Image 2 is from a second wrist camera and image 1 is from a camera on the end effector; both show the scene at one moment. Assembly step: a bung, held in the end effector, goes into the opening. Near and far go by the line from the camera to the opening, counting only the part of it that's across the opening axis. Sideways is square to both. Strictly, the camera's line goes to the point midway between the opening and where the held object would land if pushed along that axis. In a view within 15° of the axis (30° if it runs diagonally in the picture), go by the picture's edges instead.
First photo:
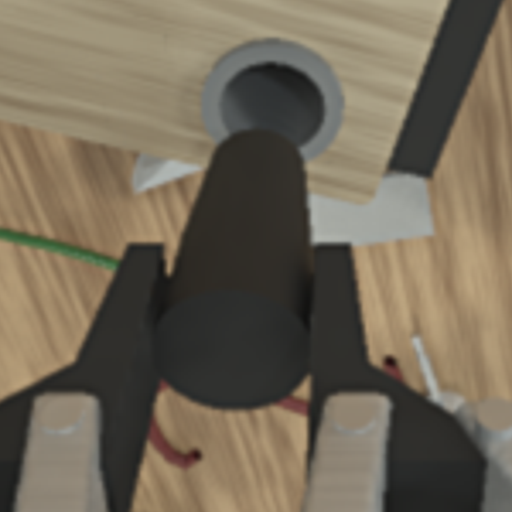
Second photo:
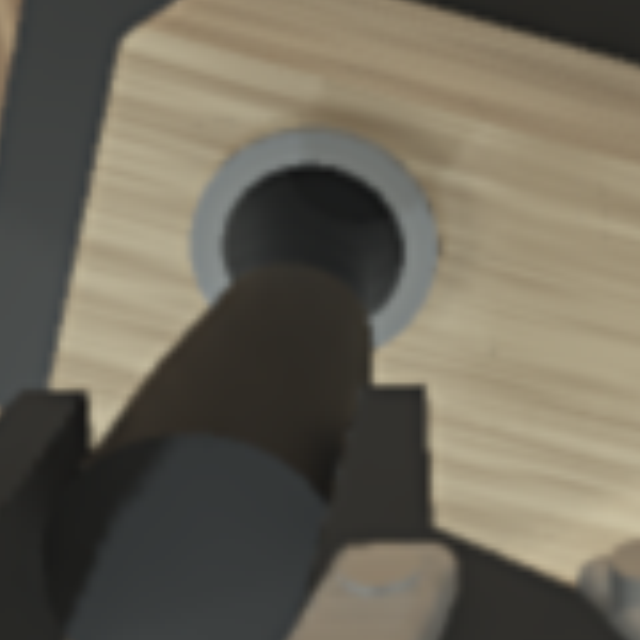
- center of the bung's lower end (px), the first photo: (257, 169)
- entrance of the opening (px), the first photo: (272, 109)
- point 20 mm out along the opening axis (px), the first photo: (264, 168)
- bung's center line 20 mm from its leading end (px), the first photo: (247, 245)
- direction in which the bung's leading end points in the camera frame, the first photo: [0.00, -0.47, 0.88]
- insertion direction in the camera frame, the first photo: [0.00, -0.47, 0.88]
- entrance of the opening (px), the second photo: (314, 251)
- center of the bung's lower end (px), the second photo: (290, 342)
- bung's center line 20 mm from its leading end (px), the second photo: (252, 432)
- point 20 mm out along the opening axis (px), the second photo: (284, 316)
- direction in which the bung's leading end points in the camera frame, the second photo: [-0.07, -0.30, 0.95]
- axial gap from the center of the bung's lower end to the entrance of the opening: 22.7 mm
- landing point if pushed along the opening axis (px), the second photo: (323, 264)
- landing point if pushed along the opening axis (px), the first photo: (267, 101)
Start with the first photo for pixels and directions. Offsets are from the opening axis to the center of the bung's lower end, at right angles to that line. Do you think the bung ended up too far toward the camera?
Yes
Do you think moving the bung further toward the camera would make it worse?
Yes
